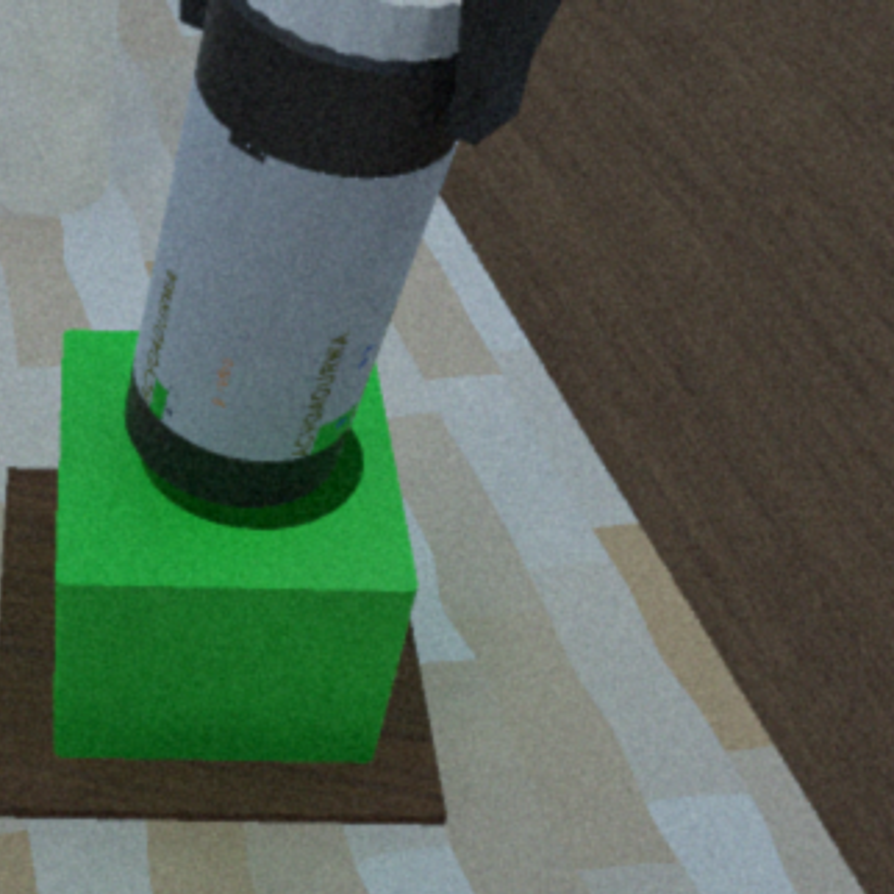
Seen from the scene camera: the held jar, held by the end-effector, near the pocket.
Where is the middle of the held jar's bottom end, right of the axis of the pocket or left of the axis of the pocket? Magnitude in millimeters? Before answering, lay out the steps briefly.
Bottom at [231, 429], pocket at [251, 451]
Gap along the axis ≈ 4.2 mm
Pushed straight in, it lands at [229, 441]
Its miss has a component of 22.7 px left
Scale that way ≈ 3.49 px/mm
Offset = 22.7 / 3.49 = 6.5 mm
Answer: left, 6.5 mm
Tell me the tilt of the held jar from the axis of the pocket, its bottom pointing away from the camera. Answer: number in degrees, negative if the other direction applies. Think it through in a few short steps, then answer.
Bottom at [231, 429]
50 mm back along its center line: [270, 295]
If it were straight, that would be at [248, 283]
The difference has a component of 7.7 px closer to the camera
At about 2.25 px/mm, that's 7.7 / 2.25 = 3.4 mm
Its top leans asin(3.4 / 50) = 4° that way, so its bottom points farther from the camera
Answer: 4
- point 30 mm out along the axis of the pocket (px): [262, 368]
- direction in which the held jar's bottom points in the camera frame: [-0.13, 0.60, 0.79]
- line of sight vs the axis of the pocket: 49°
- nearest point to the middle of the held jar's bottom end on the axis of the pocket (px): [252, 440]
